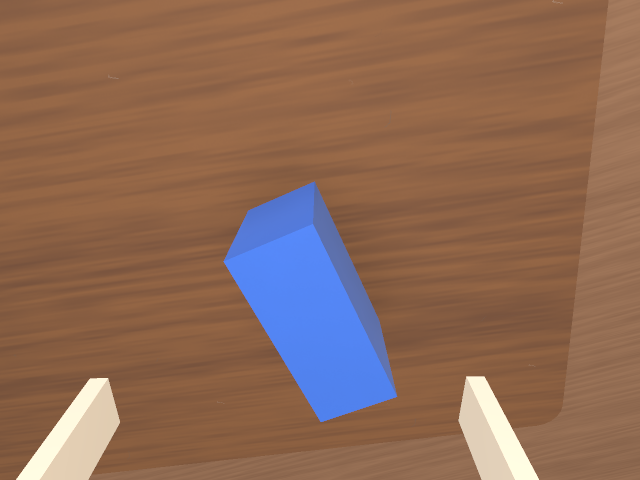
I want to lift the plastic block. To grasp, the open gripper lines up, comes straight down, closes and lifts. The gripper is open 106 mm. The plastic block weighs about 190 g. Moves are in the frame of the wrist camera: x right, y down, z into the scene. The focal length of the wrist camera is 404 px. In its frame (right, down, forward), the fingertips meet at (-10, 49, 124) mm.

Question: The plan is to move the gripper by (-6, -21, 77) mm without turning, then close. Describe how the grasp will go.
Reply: It's held firmly, and lifts cleanly.

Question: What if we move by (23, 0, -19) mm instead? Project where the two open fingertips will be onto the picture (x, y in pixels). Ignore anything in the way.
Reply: (166, 429) and (577, 427)

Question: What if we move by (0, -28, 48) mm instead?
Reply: (172, 288) and (421, 287)
